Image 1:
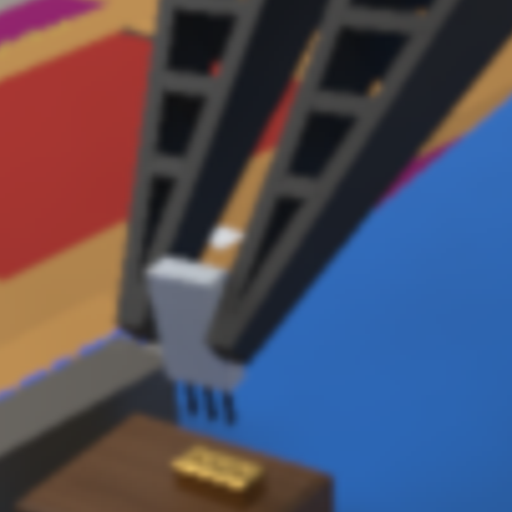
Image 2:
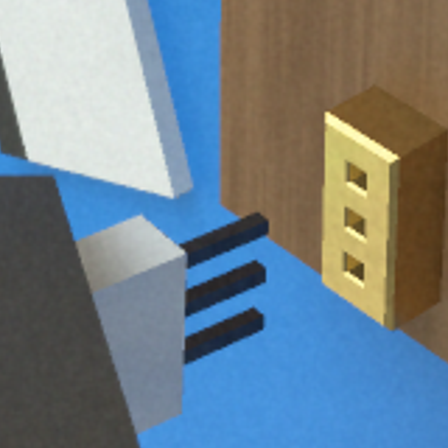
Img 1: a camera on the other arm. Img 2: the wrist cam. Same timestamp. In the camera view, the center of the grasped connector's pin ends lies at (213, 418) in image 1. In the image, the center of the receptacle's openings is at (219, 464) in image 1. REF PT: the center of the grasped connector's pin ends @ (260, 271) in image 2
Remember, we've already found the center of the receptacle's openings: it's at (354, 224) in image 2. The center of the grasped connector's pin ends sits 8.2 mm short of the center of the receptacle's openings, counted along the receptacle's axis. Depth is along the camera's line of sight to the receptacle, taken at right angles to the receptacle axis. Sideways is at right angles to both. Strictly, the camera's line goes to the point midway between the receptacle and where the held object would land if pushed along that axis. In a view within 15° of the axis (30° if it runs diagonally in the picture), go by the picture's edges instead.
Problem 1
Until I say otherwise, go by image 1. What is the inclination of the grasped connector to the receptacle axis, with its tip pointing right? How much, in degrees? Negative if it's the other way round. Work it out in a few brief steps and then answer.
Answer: Tip at (213, 418)
20 mm back along its center line: (193, 307)
If it were straight, that would be at (204, 303)
The difference has a component of 11.6 px left
At about 6.73 px/mm, that's 11.6 / 6.73 = 1.7 mm
Its rear end leans asin(1.7 / 20) = 5° that way, so its tip points right
Final answer: 5
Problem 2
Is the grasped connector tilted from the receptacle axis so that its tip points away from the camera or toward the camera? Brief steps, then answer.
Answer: Tip at (213, 418)
20 mm back along its center line: (193, 307)
If it were straight, that would be at (204, 303)
The difference has a component of 2.8 px toward the camera
At about 3.1 px/mm, that's 2.8 / 3.1 = 0.9 mm
Its rear end leans asin(0.9 / 20) = 3° that way, so its tip points away from the camera
Final answer: Away
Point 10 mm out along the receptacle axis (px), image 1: (215, 409)
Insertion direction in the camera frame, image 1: [0.09, 0.84, 0.53]
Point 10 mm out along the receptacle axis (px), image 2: (239, 291)
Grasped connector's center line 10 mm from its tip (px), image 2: (129, 328)
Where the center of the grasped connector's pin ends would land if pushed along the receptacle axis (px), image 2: (355, 216)
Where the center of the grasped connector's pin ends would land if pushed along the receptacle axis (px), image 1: (216, 463)
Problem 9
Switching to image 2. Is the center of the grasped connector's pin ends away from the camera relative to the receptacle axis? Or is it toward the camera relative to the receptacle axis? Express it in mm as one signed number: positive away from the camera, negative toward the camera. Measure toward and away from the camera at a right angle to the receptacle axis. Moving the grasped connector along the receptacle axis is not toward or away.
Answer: -0.5
